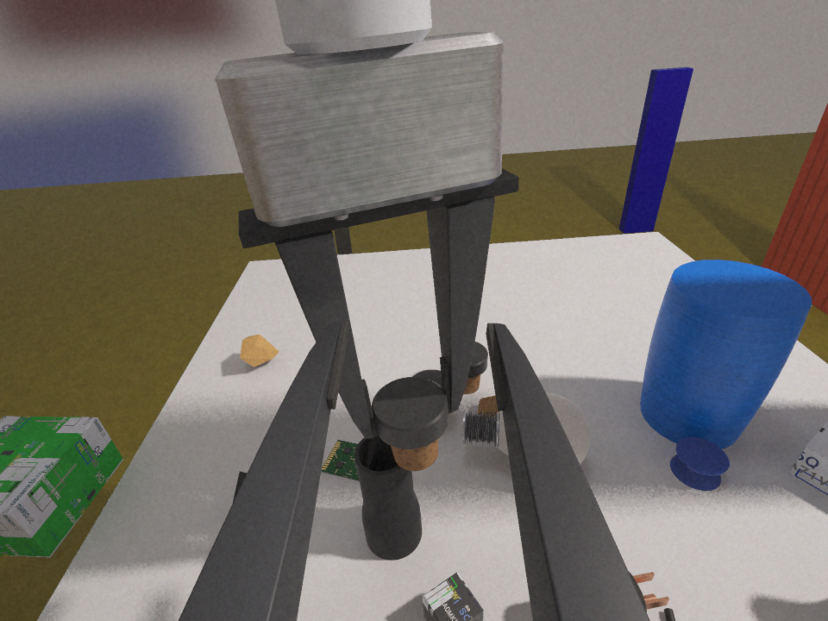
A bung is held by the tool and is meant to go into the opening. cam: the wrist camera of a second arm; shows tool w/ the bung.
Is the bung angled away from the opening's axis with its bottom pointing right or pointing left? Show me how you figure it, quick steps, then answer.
Bottom at (416, 452)
30 mm back along its center line: (410, 413)
If it were straight, that would be at (412, 412)
The difference has a component of 2.0 px left
At about 1.99 px/mm, that's 2.0 / 1.99 = 1.0 mm
Its back end leans asin(1.0 / 30) = 2° that way, so its bottom points right
Answer: right
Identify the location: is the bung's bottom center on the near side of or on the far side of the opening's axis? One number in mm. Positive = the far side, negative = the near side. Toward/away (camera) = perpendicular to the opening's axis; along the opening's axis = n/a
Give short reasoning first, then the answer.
Bottom at (416, 452), opening at (382, 451)
Gap along the axis ≈ 7.2 mm
Pushed straight in, it lands at (416, 461)
Its miss has a component of 14.7 px to the near side
Scale that way ≈ 1.44 px/mm
Offset = 14.7 / 1.44 = 10.2 mm
Answer: -10.2
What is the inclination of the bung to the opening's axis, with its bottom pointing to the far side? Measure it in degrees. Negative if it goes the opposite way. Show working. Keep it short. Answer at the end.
Bottom at (416, 452)
30 mm back along its center line: (410, 413)
If it were straight, that would be at (412, 412)
The difference has a component of 0.2 px to the near side
At about 1.44 px/mm, that's 0.2 / 1.44 = 0.1 mm
Its back end leans asin(0.1 / 30) = 0° that way
Answer: 0
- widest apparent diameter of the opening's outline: 49 px
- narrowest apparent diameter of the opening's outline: 38 px
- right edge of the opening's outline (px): (406, 447)
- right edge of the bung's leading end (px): (437, 449)
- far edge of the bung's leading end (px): (413, 435)
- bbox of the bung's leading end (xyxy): [394, 435, 438, 471]
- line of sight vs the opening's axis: 41°
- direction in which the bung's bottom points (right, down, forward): [0.09, 0.83, 0.55]
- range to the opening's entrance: 26.6 cm
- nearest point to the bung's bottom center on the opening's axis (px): (380, 442)
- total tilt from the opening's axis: 2°
